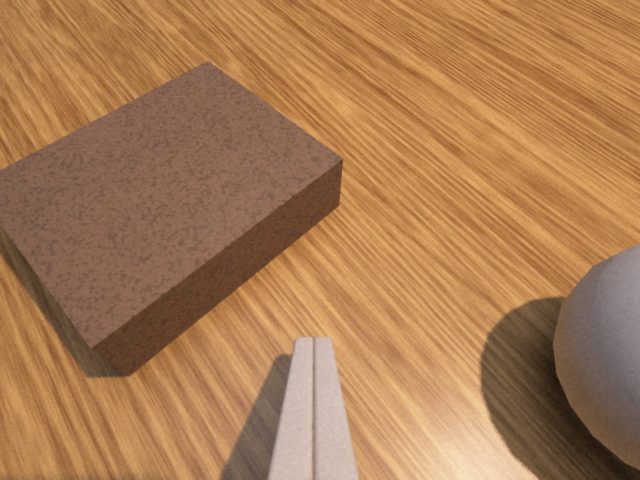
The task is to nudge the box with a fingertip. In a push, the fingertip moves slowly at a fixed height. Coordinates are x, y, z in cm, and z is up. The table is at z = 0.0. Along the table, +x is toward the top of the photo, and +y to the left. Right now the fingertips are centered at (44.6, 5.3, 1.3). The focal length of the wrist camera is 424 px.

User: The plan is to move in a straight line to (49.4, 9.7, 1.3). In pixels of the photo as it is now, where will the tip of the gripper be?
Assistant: (188, 209)

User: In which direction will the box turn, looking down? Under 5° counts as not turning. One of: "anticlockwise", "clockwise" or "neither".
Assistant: neither
